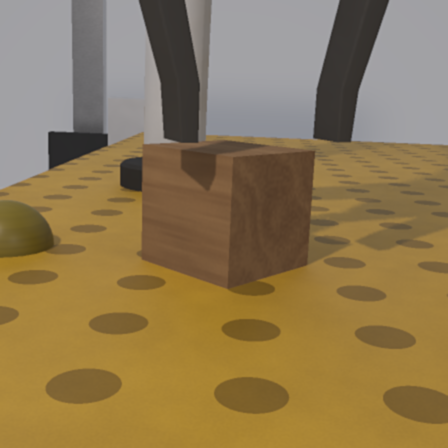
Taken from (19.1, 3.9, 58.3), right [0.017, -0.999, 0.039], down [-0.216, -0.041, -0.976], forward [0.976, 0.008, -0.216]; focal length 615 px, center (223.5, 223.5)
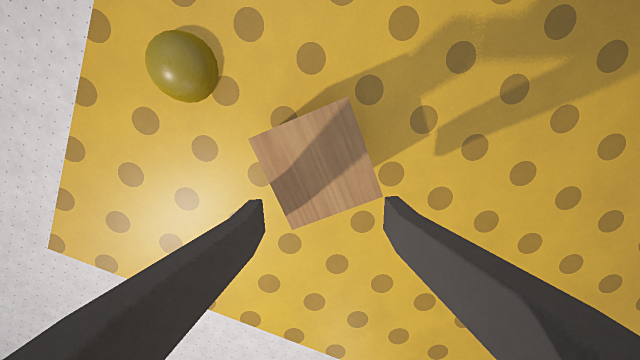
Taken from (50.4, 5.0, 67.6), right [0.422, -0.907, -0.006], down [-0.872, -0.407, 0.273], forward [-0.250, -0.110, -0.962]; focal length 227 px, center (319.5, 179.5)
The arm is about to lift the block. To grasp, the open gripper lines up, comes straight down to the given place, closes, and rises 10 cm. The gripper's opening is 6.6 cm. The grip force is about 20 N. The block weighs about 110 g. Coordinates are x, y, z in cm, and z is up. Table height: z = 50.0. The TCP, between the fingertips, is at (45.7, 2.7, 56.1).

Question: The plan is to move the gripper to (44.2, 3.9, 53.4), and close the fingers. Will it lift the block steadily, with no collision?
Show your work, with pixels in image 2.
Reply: Open fingertips: (248, 210) and (345, 208)
Their height above the table: 3.4 cm
Way in: a finger hits the block at (350, 207).
Answer: No

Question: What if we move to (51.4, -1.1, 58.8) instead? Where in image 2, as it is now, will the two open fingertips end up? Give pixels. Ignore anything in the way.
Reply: (389, 162) and (559, 157)

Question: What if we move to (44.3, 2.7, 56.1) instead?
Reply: (255, 236) and (371, 233)

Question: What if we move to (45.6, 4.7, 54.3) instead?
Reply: (239, 192) and (345, 189)

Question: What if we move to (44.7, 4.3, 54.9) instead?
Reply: (237, 211) and (346, 209)
